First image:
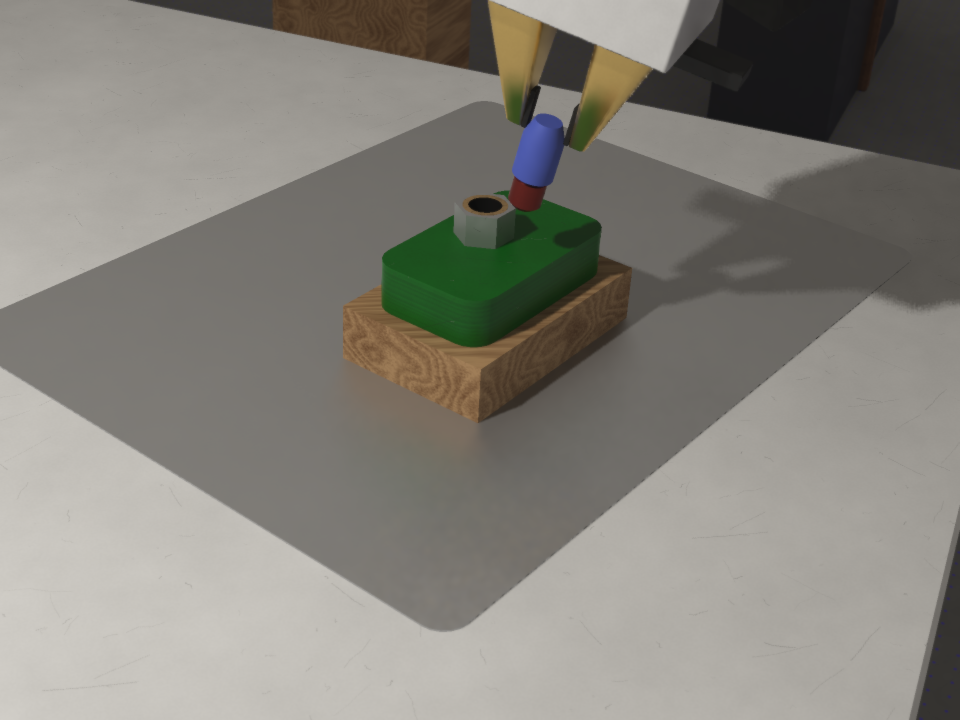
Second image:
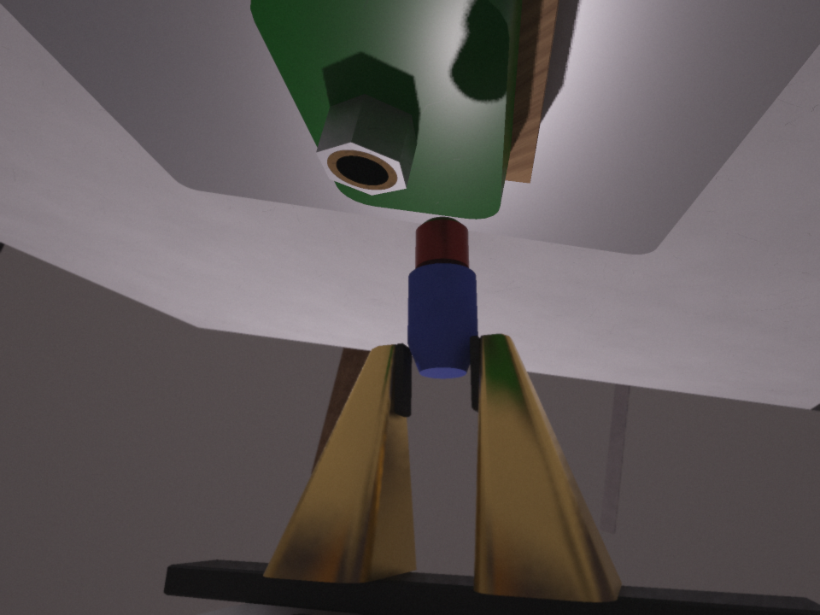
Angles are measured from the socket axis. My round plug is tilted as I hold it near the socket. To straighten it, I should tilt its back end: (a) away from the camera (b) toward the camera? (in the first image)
a
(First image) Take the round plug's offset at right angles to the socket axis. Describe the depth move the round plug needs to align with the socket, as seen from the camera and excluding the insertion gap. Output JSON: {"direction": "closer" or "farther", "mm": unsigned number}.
{"direction": "farther", "mm": 17.0}
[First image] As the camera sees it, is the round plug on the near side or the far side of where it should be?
the near side
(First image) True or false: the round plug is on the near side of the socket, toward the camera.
True
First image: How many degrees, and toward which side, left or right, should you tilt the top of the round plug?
11.2 degrees, left
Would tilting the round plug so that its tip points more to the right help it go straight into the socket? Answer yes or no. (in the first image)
yes
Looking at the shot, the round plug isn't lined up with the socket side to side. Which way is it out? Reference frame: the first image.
Right
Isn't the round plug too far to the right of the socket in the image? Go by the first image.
Yes
